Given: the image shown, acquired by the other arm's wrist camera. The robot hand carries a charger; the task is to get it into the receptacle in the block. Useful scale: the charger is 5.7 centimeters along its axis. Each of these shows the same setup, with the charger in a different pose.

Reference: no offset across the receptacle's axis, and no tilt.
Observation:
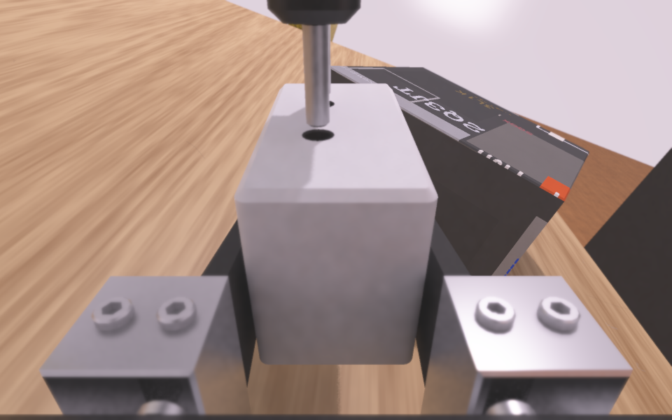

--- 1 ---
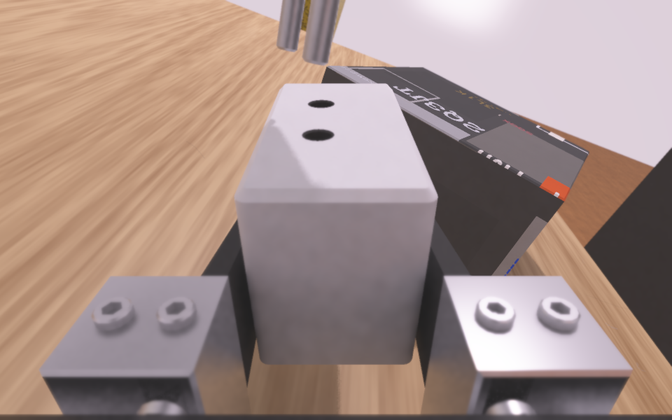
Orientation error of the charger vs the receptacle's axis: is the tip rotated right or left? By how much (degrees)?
12 degrees left

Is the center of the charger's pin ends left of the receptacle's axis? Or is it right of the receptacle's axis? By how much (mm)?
4 mm left

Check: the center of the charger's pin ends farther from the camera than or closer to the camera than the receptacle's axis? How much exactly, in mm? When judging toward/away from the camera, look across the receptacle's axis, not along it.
3 mm closer

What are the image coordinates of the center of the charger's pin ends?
[298, 56]

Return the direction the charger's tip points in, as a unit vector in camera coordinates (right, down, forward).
[-0.20, 0.90, 0.40]

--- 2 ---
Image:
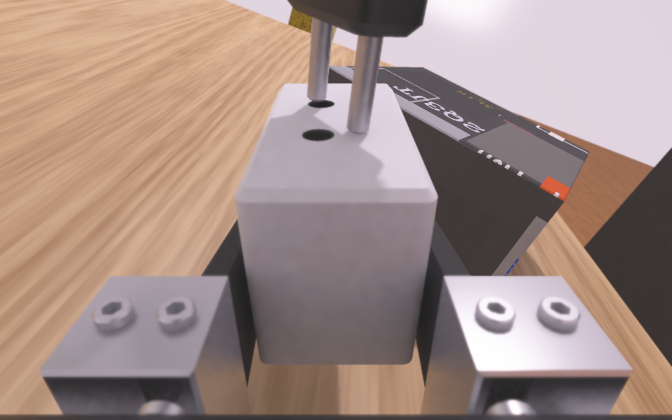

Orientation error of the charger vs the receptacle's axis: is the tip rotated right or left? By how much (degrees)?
6 degrees left

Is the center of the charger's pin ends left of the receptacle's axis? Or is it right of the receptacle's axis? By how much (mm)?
3 mm right

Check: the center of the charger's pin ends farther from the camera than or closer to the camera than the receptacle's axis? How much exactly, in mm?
0 mm

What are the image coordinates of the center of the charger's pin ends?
[335, 113]

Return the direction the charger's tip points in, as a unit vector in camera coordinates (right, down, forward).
[-0.11, 0.84, 0.53]

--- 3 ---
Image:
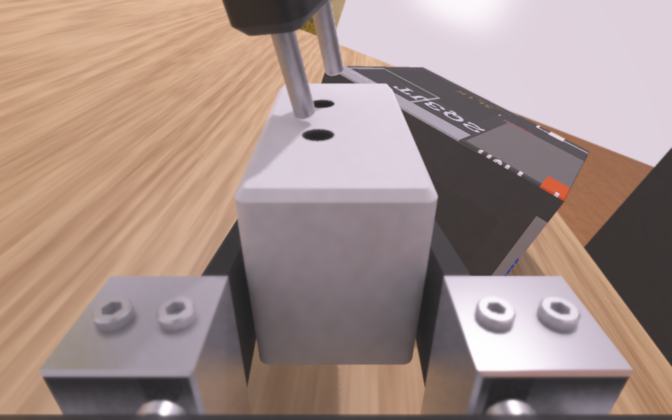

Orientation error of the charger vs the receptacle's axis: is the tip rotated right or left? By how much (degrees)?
12 degrees right

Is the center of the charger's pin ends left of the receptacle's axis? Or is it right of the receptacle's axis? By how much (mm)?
0 mm

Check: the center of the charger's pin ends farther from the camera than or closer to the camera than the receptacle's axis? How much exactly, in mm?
6 mm farther

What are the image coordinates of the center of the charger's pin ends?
[321, 92]

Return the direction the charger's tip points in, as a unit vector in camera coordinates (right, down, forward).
[0.19, 0.73, 0.65]

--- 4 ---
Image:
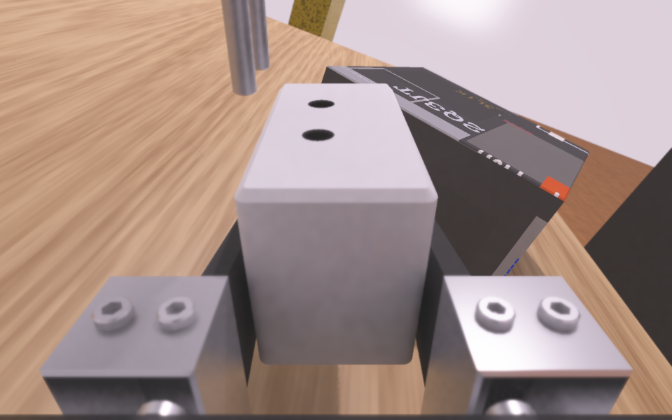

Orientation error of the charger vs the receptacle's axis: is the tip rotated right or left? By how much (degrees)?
0 degrees

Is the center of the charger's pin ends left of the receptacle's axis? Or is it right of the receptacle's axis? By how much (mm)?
13 mm left

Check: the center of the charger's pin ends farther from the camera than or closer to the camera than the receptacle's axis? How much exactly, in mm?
3 mm farther

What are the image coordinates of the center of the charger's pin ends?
[253, 79]

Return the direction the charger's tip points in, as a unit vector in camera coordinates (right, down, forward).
[-0.01, 0.85, 0.53]

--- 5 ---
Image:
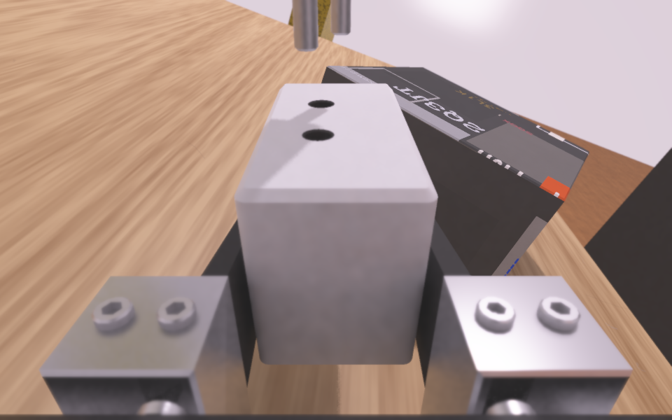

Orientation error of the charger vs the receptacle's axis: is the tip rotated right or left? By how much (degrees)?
0 degrees

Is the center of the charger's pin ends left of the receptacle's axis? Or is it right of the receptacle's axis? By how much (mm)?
1 mm right

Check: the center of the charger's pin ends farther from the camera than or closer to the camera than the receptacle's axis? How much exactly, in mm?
6 mm farther

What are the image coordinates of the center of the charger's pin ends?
[325, 41]

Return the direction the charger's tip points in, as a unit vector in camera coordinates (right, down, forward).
[0.00, 0.85, 0.53]

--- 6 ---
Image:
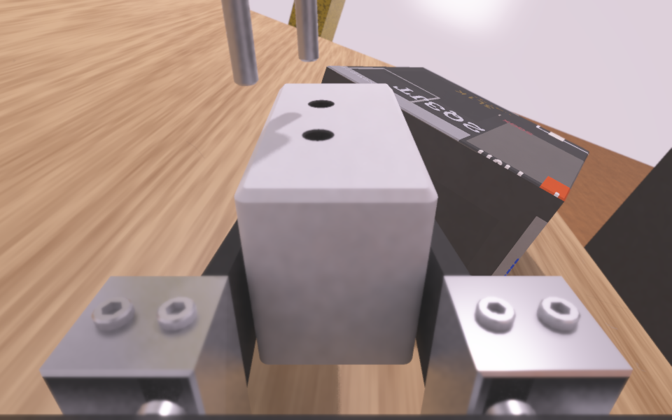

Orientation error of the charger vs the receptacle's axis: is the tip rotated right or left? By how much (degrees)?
1 degree right

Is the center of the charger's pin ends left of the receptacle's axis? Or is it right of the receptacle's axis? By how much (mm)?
8 mm left

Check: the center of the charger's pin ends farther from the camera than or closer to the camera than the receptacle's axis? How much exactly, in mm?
1 mm farther

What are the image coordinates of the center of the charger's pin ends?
[280, 70]

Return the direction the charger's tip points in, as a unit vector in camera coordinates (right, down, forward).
[0.02, 0.83, 0.56]
